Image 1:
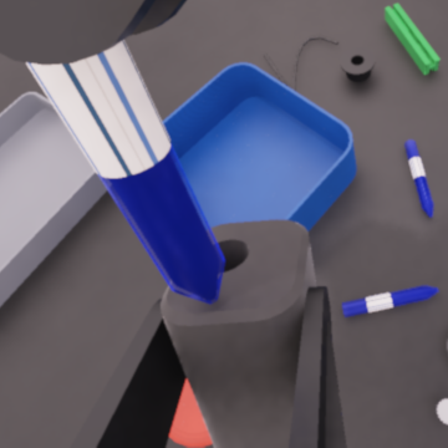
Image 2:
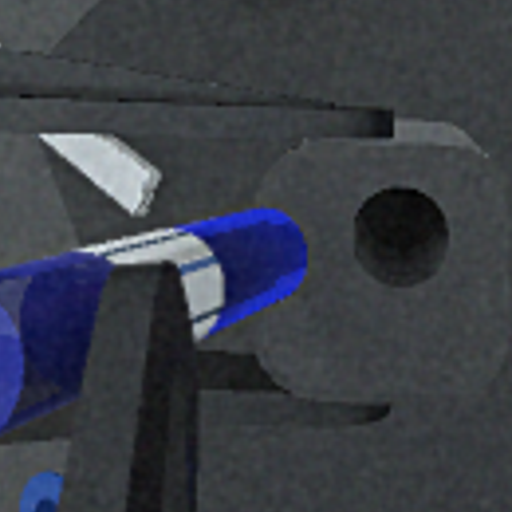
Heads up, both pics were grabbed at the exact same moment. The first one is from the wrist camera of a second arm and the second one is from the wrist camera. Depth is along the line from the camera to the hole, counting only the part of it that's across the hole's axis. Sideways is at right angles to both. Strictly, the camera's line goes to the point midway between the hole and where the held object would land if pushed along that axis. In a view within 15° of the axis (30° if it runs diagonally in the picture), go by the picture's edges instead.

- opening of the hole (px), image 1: (223,255)
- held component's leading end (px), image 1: (212,298)
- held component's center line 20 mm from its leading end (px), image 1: (176,232)
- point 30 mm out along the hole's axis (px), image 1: (191,138)
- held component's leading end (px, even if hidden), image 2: (287,246)
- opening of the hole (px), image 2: (400,236)
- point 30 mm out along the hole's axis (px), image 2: (399,276)
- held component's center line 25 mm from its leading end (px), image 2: (215,272)
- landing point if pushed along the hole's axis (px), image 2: (288,245)
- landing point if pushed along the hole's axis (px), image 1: (212,300)

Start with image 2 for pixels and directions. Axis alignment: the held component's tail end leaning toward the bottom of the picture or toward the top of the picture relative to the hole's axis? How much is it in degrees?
1.5° up

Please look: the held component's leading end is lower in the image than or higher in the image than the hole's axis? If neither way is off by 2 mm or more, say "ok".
ok

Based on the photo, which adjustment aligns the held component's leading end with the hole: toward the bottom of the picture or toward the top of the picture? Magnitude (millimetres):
1.2 mm up

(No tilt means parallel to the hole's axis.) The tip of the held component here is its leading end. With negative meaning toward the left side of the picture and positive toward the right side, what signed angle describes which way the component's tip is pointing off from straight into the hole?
+11.8°

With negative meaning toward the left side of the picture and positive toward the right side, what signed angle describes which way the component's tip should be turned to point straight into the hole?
-11.8°

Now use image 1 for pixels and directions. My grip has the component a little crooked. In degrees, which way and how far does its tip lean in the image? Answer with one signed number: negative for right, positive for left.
-6.3°

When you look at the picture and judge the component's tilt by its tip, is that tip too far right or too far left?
The tip is too far right.
